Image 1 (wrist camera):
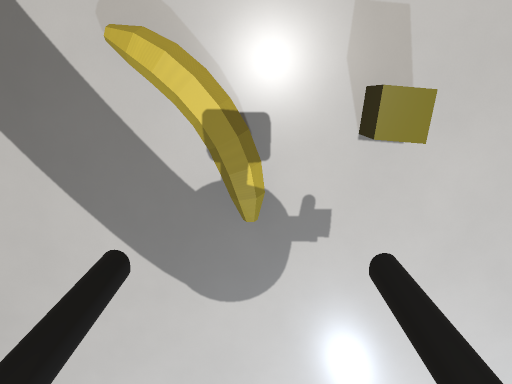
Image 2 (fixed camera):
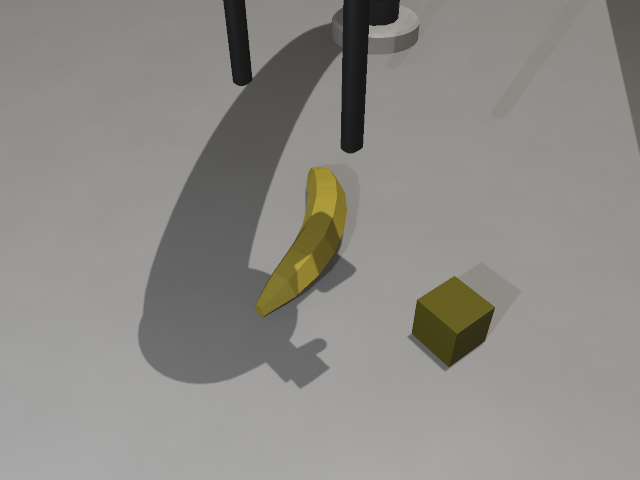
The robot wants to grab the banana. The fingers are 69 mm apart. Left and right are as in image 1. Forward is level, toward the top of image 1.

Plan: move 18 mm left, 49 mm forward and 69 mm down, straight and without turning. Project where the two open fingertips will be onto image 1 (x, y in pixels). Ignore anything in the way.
(135, 92) and (288, 93)

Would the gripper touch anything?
No.
